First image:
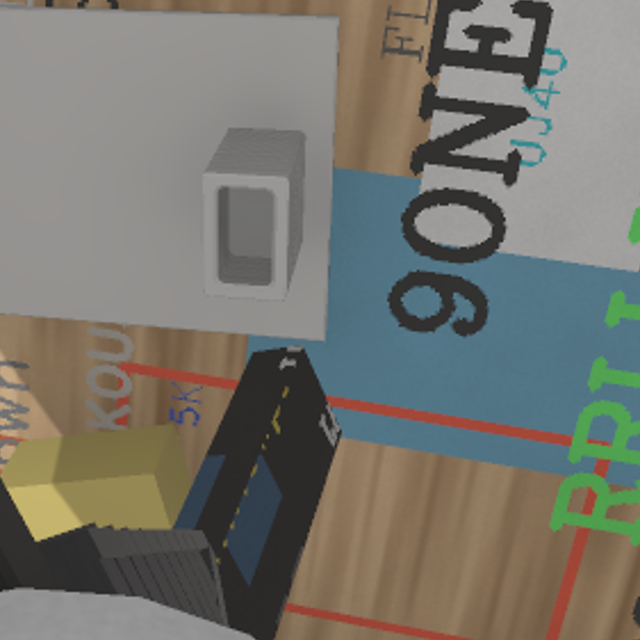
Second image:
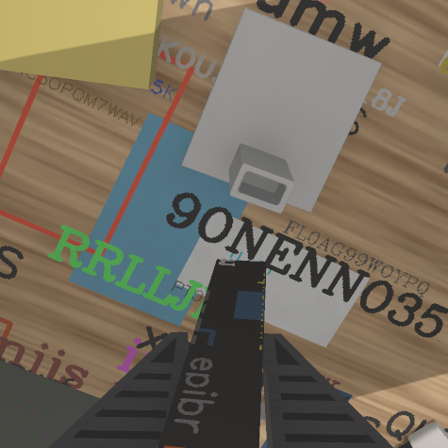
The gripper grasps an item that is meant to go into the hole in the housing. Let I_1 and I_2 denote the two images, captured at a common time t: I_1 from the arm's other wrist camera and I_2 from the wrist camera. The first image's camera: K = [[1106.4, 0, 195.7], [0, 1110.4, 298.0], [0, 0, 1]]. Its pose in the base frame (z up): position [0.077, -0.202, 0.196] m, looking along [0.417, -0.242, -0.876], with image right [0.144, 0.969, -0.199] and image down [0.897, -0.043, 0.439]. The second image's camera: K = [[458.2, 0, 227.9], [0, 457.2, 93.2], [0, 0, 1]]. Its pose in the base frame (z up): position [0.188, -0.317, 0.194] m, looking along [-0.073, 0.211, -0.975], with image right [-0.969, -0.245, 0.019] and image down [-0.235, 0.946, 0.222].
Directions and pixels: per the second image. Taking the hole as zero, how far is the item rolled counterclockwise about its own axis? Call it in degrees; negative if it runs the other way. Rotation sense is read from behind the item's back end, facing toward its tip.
21
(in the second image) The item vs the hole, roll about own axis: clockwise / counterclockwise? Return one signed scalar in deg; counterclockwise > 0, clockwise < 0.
21
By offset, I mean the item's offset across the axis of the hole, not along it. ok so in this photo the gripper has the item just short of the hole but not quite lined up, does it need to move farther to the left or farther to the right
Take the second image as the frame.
farther to the right
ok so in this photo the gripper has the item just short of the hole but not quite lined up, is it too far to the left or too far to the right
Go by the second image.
too far to the left
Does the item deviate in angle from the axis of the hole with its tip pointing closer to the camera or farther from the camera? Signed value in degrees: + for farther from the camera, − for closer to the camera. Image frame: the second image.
12
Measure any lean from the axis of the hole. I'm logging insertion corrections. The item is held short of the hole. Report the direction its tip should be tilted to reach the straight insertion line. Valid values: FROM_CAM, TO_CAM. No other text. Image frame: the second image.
TO_CAM
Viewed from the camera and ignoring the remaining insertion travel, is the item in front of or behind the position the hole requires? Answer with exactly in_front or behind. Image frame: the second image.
behind
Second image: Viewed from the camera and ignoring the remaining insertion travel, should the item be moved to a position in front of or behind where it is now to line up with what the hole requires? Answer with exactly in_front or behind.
in_front
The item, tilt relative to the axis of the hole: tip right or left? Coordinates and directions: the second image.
Right
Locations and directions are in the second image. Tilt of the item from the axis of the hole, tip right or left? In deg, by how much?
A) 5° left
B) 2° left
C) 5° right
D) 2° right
C
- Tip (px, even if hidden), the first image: [298, 391]
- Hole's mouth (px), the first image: [244, 239]
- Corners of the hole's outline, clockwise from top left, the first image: [216, 188], [272, 192], [271, 288], [216, 284]
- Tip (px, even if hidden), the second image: [241, 271]
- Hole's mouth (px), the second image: [262, 189]
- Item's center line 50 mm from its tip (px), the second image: [225, 363]
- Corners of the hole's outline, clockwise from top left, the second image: [246, 171], [287, 186], [278, 207], [237, 192]
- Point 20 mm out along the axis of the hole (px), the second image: [267, 211]
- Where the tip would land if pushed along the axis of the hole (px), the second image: [236, 214]
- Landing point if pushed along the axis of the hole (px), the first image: [325, 274]
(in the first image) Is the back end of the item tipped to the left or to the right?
left
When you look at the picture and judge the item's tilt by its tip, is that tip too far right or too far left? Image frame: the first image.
The tip is too far right.
